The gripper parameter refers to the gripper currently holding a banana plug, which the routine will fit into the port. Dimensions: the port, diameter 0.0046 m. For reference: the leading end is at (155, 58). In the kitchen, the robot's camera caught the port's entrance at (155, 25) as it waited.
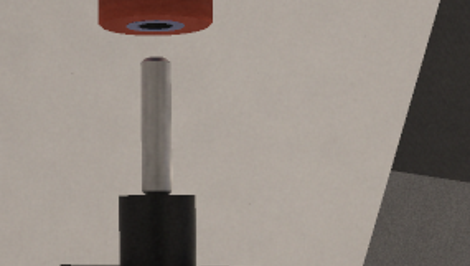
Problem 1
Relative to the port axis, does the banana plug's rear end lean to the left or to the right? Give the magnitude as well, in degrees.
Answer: 0°
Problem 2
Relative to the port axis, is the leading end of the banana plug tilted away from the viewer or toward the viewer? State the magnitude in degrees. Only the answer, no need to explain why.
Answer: 0°
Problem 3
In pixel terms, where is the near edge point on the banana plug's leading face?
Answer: (155, 56)
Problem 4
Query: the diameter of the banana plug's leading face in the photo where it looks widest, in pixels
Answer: 21
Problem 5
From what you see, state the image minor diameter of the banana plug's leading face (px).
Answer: 3
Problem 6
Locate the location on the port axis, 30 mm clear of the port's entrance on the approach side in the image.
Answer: (158, 257)
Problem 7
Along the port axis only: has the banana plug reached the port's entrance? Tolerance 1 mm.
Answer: No
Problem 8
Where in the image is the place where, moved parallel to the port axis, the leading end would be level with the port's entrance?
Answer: (155, 28)
